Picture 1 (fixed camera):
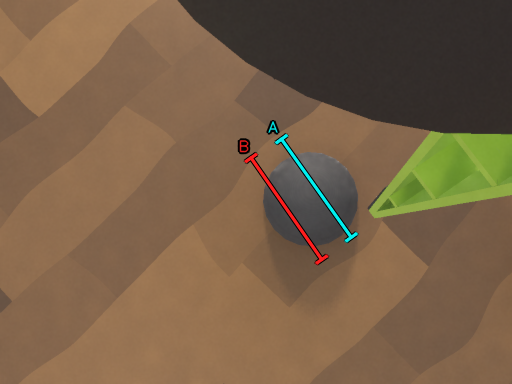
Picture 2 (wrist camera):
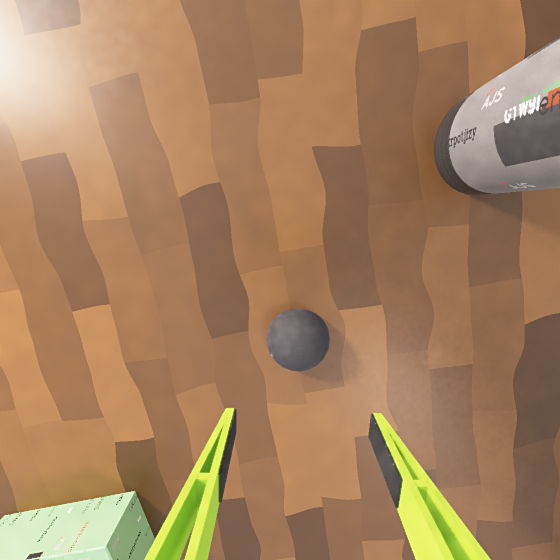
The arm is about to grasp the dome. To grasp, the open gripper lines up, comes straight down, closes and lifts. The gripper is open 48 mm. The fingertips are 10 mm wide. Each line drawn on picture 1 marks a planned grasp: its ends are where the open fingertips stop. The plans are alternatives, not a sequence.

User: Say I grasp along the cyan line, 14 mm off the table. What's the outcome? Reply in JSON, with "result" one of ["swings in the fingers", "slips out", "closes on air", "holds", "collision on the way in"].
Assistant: {"result": "slips out"}

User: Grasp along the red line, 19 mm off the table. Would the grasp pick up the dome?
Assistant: No
